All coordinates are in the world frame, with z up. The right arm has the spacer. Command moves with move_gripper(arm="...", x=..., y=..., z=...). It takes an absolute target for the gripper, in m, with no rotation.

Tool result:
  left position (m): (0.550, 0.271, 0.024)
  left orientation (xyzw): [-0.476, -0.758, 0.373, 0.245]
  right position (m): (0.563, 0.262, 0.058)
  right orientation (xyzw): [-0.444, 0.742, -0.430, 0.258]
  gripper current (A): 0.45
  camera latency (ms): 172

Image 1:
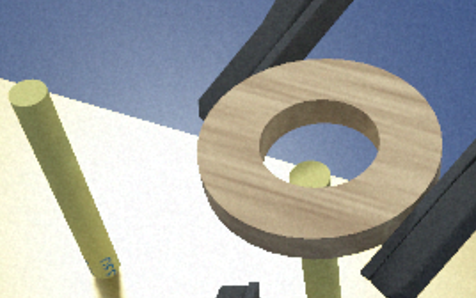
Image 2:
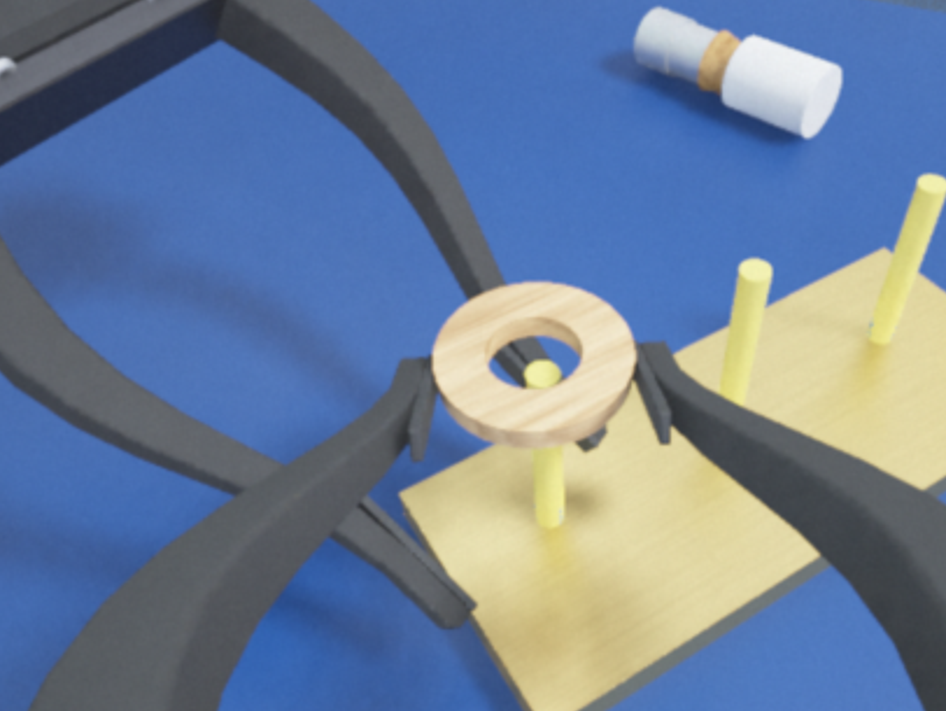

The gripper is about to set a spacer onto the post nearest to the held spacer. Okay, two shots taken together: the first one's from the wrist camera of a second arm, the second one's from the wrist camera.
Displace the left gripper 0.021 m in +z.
move_gripper(arm="left", x=0.550, y=0.271, z=0.045)
